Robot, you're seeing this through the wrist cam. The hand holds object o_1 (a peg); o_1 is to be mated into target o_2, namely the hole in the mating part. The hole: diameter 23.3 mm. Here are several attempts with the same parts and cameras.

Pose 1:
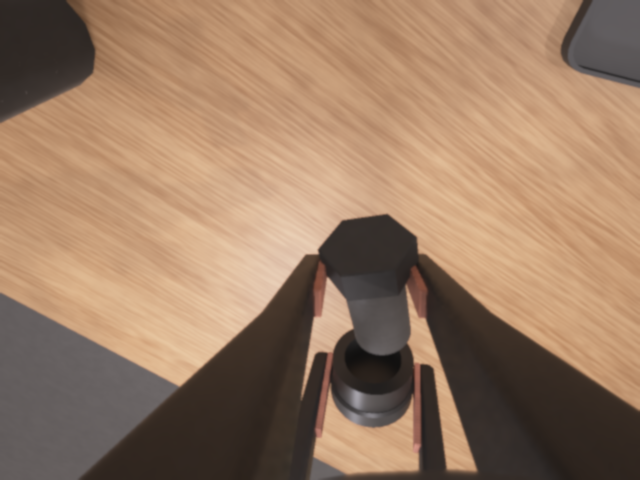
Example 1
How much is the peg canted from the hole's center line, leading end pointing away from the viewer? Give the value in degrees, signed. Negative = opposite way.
2

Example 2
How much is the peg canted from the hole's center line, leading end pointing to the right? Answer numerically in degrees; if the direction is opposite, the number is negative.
9

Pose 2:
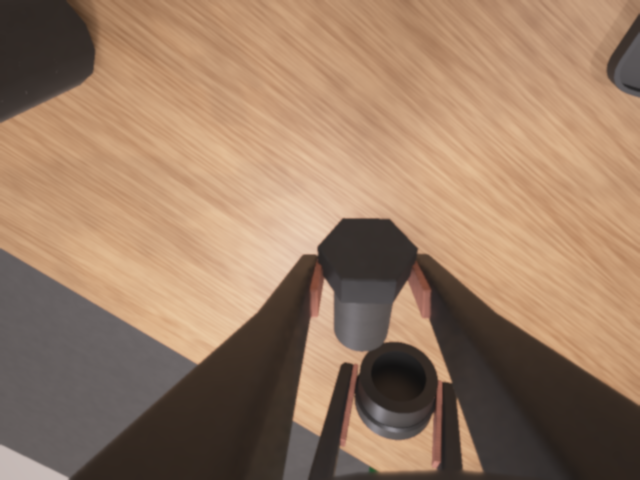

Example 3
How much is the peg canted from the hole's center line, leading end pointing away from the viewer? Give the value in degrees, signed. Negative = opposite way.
2

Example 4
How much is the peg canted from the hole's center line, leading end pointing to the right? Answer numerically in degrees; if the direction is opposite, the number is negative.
0

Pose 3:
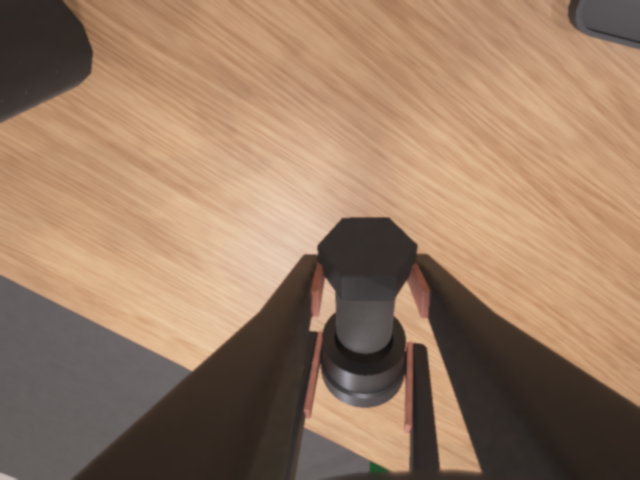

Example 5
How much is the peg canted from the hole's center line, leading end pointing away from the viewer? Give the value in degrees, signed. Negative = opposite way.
0

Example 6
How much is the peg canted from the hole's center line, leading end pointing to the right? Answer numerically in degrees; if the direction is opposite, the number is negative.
0

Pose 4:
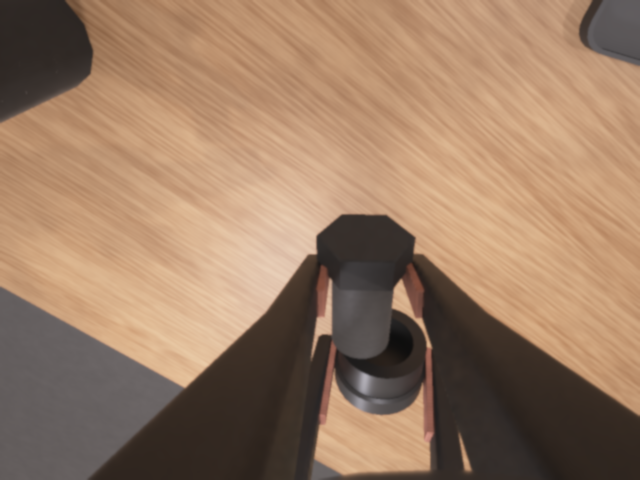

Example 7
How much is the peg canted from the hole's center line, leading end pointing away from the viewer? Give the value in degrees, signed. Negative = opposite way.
-6

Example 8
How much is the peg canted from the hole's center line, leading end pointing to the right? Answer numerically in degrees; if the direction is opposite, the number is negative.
1

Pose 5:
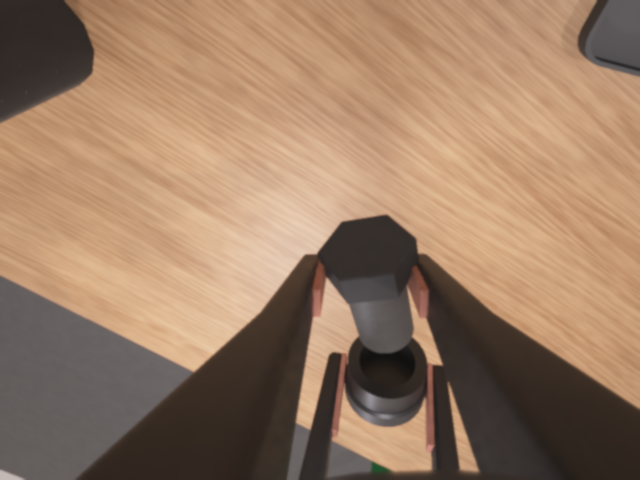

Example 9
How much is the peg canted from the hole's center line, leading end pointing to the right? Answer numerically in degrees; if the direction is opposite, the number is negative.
11

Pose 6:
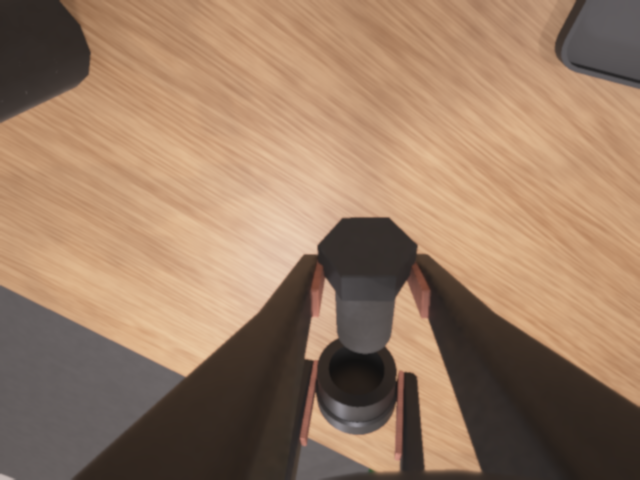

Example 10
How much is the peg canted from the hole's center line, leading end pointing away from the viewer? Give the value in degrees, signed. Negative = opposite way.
0

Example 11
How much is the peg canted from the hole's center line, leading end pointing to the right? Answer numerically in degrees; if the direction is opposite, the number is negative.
0

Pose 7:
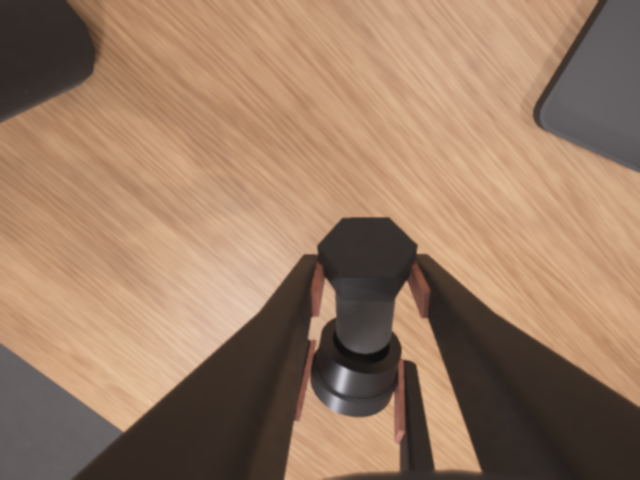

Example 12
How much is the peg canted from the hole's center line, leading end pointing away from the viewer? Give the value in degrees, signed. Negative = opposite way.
15

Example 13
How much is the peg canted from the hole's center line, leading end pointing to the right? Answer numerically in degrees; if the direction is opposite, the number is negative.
7

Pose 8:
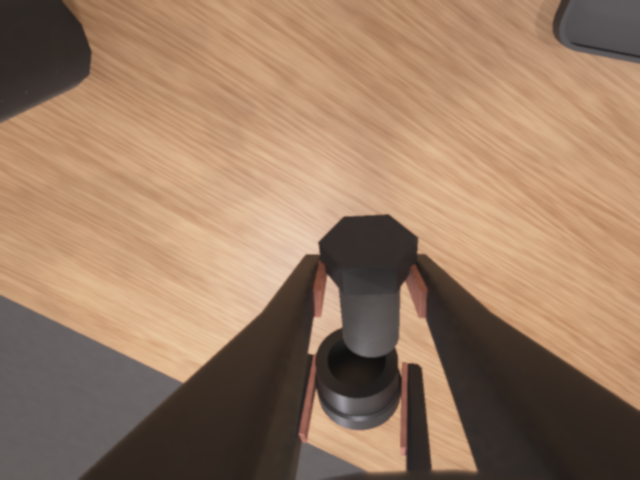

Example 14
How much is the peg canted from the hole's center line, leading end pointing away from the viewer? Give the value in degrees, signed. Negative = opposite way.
-4
